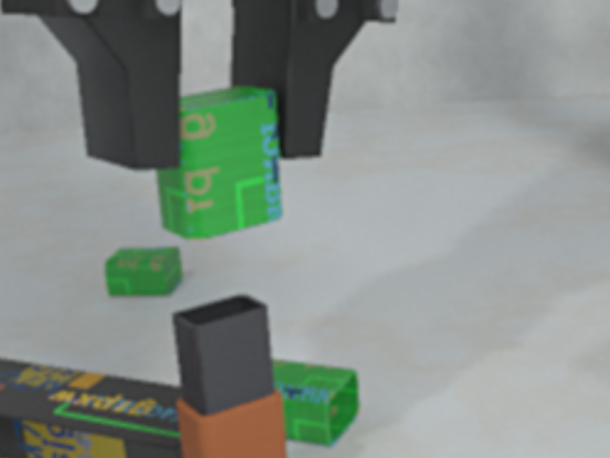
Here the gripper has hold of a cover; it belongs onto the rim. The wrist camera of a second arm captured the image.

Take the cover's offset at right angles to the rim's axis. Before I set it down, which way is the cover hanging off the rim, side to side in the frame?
Right
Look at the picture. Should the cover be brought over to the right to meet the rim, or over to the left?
left
